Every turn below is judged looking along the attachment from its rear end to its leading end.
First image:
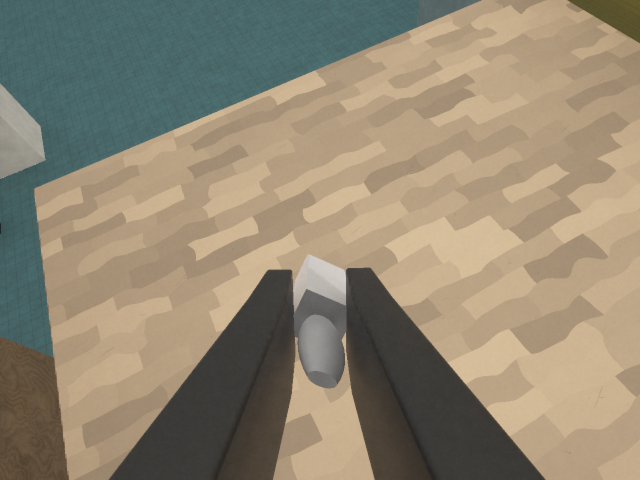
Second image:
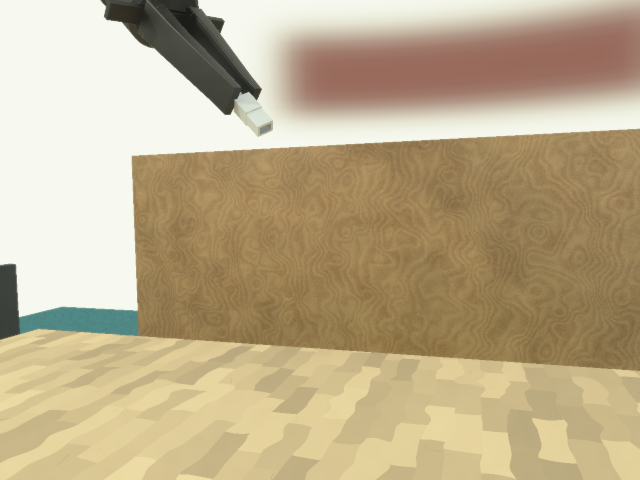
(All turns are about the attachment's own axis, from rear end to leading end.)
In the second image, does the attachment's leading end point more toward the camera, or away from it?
toward
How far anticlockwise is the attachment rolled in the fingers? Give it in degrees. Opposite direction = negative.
-26.1
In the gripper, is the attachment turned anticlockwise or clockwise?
clockwise
